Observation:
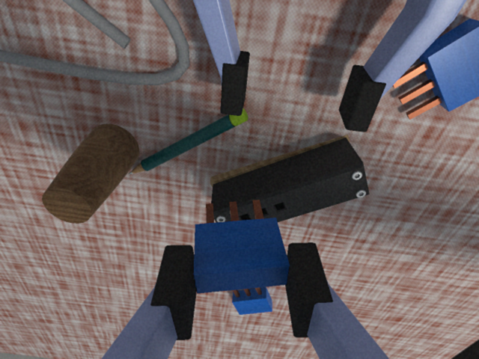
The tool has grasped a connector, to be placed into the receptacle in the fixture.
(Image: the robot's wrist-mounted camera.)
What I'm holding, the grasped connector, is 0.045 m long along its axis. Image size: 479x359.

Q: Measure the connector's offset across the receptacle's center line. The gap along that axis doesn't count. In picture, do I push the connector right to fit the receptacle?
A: Yes

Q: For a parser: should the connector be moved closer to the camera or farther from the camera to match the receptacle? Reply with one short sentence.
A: It should be moved farther from the camera.

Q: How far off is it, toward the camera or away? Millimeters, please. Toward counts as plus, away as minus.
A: +30 mm

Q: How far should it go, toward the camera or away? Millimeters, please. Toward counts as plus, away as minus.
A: -30 mm

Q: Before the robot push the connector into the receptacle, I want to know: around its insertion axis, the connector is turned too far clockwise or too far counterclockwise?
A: Too far clockwise

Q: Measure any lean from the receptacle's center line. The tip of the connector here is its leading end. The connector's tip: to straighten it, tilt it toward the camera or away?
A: Away, by 2°.

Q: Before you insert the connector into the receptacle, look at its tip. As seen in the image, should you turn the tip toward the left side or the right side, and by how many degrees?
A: The right side, 5 degrees
